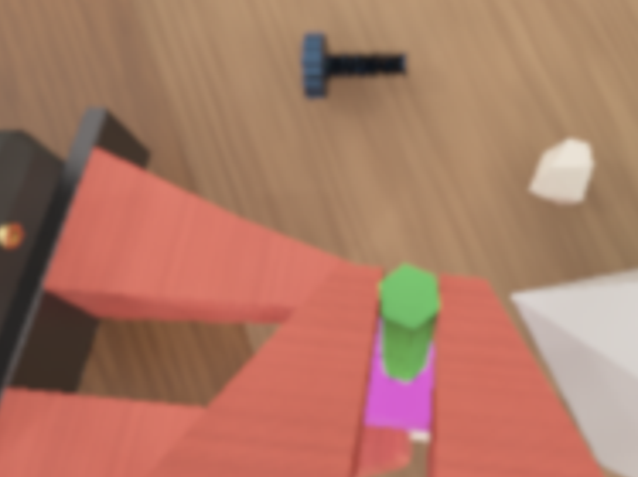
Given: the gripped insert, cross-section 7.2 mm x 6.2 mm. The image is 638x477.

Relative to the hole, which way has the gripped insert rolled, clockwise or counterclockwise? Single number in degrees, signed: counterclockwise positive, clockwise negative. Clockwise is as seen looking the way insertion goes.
-16
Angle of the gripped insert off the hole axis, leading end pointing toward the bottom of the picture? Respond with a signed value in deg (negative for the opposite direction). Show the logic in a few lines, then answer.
Leading end at (403, 357)
30 mm back along its center line: (409, 300)
If it were straight, that would be at (409, 300)
The difference has a component of 0.0 px toward the bottom of the picture
At about 9.08 px/mm, that's 0.0 / 9.08 = 0.0 mm
Its tail end leans asin(0.0 / 30) = 0° that way
=> 0
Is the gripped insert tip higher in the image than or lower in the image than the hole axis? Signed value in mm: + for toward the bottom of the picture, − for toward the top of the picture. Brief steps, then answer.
Leading end at (403, 357), hole at (403, 358)
Gap along the axis ≈ 18.3 mm
Pushed straight in, it lands at (401, 380)
Its miss has a component of 22.5 px toward the bottom of the picture
Scale that way ≈ 6.34 px/mm
Offset = 22.5 / 6.34 = 3.5 mm
=> 3.5
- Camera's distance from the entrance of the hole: 13.4 cm
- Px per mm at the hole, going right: 5.9
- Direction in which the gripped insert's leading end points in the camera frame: [-0.02, 0.54, 0.84]
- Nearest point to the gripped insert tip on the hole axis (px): (406, 331)
